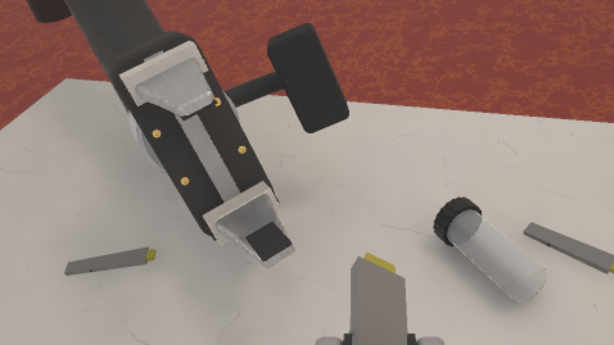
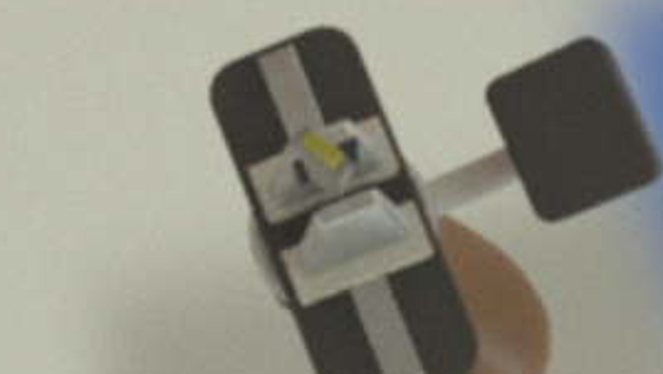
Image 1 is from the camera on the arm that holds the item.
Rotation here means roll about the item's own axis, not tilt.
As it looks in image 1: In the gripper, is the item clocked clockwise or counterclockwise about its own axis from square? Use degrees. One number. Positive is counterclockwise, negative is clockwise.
-29
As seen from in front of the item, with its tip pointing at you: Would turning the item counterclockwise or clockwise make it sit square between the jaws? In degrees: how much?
29 deg clockwise
